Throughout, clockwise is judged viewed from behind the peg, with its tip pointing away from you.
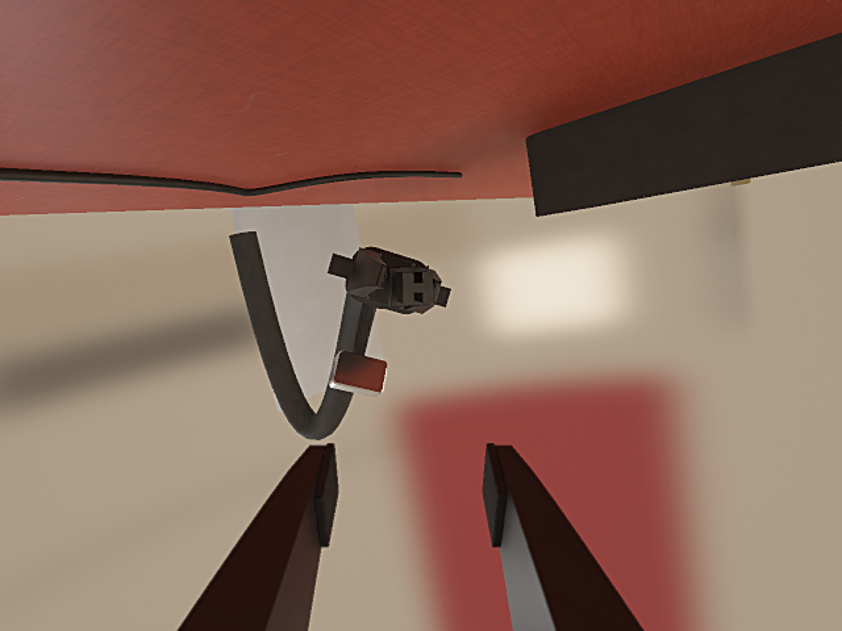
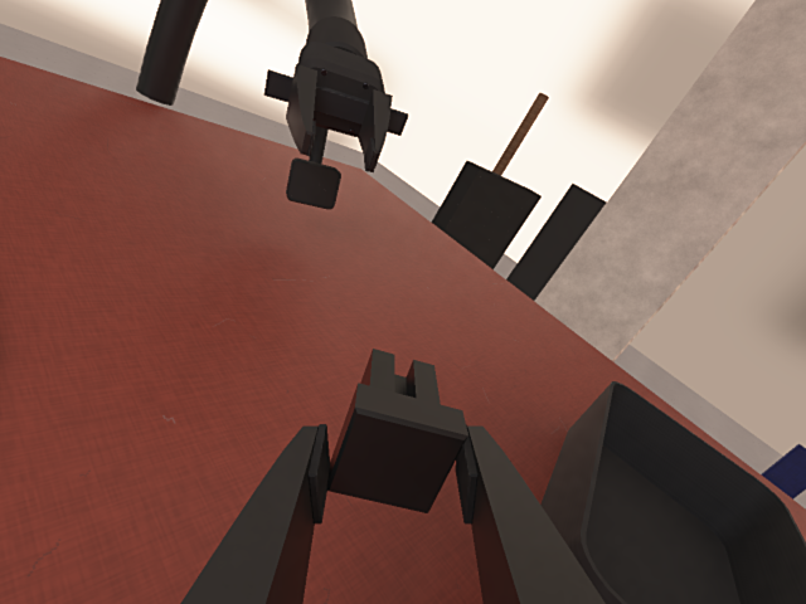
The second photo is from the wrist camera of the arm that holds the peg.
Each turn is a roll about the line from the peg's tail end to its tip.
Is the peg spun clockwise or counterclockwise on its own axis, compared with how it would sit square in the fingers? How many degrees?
clockwise, 18°

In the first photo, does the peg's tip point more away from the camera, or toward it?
toward
